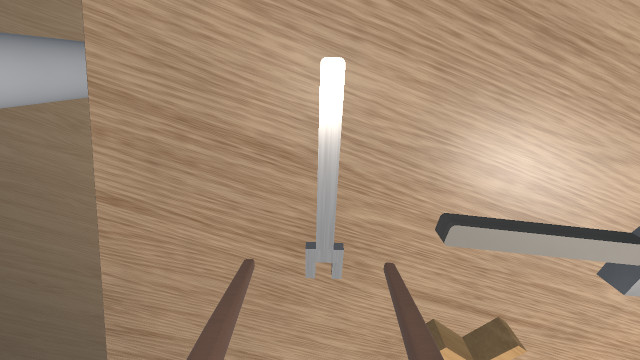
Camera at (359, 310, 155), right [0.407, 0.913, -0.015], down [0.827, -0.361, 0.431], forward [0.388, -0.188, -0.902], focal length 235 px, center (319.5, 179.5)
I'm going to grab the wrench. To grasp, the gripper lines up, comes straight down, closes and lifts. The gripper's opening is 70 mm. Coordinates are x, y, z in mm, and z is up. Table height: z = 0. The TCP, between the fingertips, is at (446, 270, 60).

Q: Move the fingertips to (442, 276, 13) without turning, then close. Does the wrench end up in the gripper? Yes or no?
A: No

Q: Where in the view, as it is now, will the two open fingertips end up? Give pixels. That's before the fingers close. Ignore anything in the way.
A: (277, 206) and (375, 209)

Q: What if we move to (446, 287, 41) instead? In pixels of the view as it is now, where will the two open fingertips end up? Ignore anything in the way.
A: (287, 231) and (404, 234)

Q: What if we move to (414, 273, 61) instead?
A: (225, 217) and (371, 221)
